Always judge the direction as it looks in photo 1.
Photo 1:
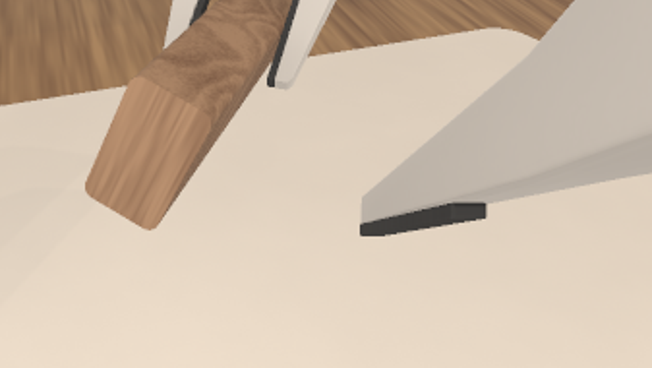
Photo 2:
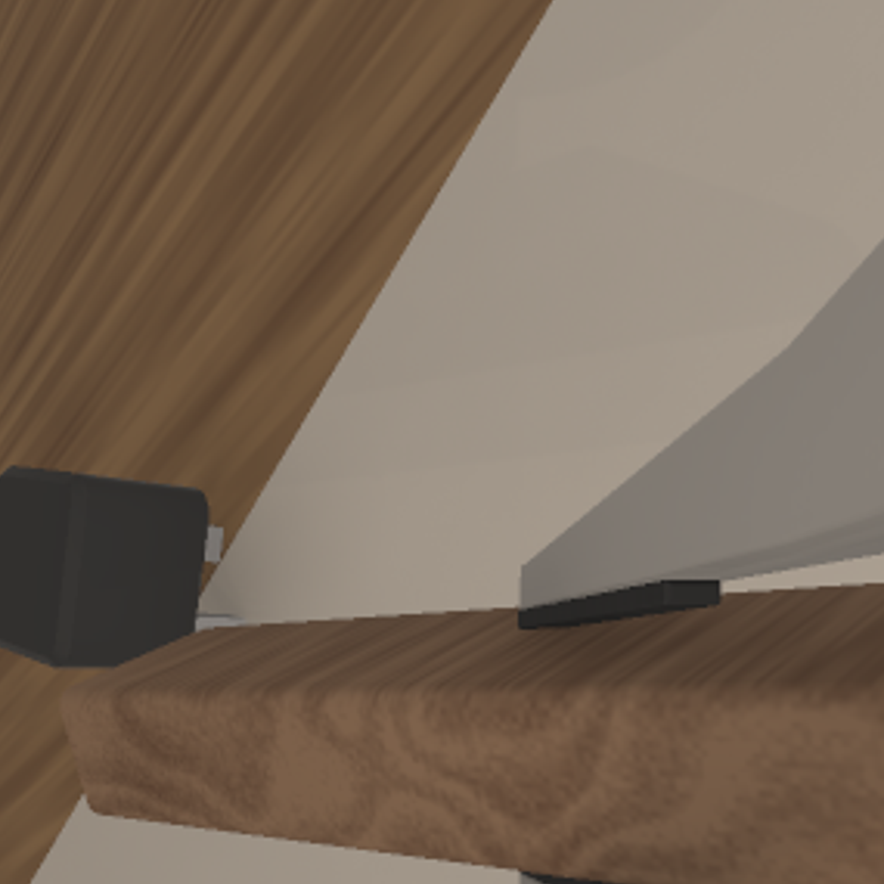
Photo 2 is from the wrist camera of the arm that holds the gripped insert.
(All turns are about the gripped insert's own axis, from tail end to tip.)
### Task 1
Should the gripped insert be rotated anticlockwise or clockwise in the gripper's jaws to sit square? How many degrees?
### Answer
Anticlockwise, 20 degrees
